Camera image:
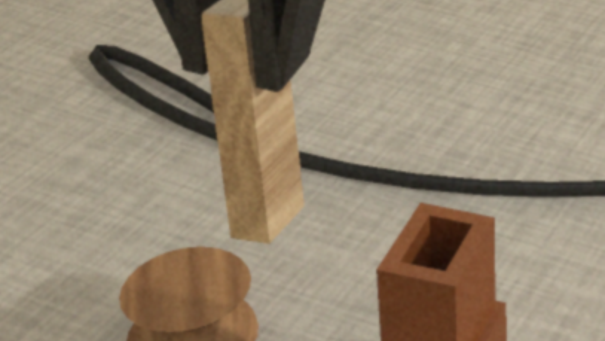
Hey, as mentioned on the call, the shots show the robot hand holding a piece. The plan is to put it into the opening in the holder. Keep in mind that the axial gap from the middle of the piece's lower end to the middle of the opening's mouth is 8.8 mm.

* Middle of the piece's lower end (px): [268, 223]
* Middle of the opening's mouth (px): [437, 242]
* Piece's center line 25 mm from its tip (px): [256, 120]
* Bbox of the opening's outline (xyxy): [399, 215, 473, 271]
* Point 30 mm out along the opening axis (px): [433, 132]
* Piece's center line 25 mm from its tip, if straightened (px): [258, 128]

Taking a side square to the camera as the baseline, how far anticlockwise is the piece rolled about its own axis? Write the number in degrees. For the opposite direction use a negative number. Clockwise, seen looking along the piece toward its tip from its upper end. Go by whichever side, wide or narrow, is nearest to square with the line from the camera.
-32

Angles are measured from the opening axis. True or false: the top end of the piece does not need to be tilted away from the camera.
True

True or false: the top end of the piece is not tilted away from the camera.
False

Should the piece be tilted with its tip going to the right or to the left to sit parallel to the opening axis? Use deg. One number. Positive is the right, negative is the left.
-1

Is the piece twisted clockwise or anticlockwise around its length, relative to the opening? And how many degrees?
0 deg
